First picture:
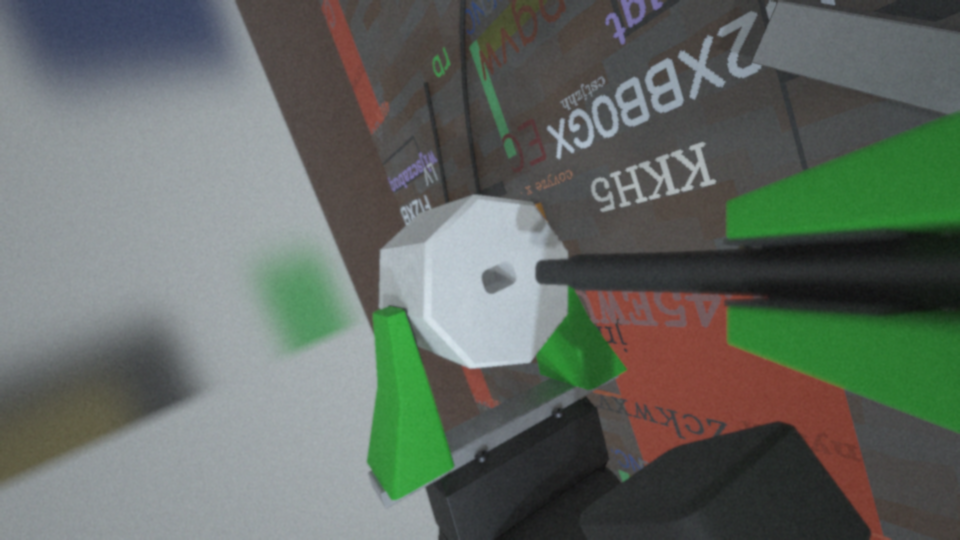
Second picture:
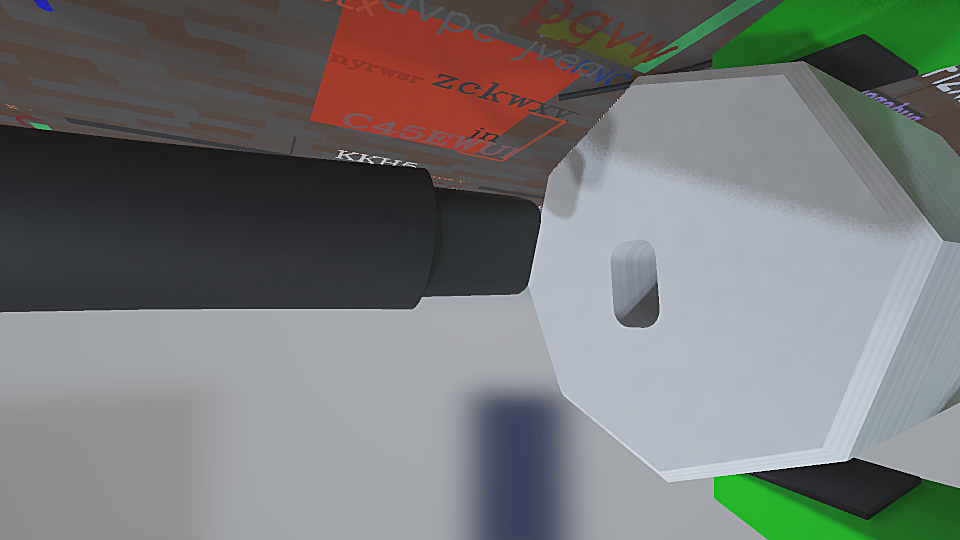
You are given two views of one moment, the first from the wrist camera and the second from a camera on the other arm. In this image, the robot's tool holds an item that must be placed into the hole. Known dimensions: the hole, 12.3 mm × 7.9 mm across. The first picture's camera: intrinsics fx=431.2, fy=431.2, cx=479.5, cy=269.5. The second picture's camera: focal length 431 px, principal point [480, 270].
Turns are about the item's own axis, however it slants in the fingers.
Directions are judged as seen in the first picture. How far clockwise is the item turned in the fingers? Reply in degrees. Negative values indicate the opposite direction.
1.7
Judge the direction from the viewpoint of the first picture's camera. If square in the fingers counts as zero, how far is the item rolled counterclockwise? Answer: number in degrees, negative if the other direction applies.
-1.7
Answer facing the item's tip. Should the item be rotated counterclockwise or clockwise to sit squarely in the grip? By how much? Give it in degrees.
clockwise, 1.7°
